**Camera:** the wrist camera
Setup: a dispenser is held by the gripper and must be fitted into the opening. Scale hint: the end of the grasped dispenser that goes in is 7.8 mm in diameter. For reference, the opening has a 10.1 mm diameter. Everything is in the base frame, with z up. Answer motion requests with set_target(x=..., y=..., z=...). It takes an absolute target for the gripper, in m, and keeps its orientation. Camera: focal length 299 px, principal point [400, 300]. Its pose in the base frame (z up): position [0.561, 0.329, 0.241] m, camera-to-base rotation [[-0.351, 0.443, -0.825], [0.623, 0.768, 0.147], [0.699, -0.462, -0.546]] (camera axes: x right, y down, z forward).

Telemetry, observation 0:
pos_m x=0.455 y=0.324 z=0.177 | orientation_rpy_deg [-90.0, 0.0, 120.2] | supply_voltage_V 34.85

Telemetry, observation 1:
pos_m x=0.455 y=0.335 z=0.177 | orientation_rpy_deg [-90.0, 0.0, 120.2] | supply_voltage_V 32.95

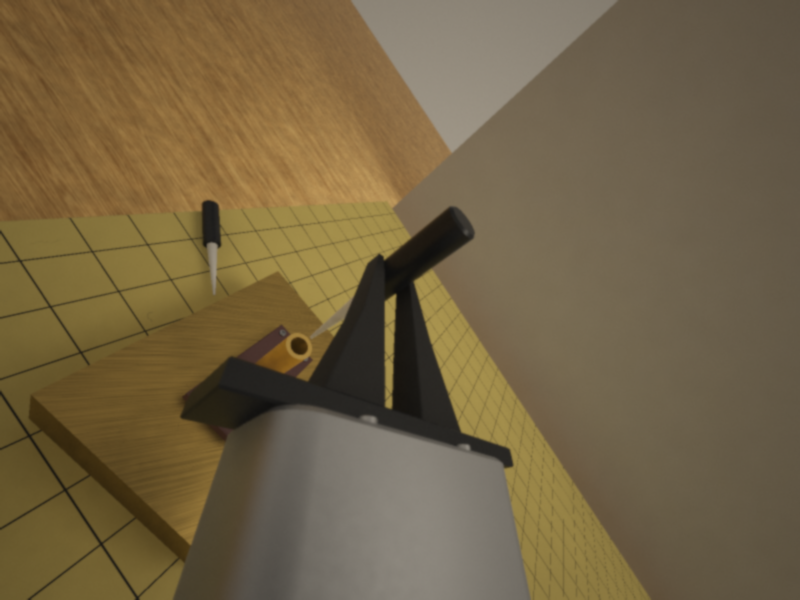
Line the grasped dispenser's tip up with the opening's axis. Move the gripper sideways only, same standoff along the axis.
set_target(x=0.456, y=0.335, z=0.177)
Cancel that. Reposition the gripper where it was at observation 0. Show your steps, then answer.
Now at x=0.455 y=0.335 z=0.177
Move by x=0.000 y=-0.011 z=0.000
x: 0.455 + 0.000 = 0.455
y: 0.335 - 0.011 = 0.324
z: 0.177 + 0.000 = 0.177
Answer: set_target(x=0.455, y=0.324, z=0.177)
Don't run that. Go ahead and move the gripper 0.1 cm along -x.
set_target(x=0.454, y=0.335, z=0.177)
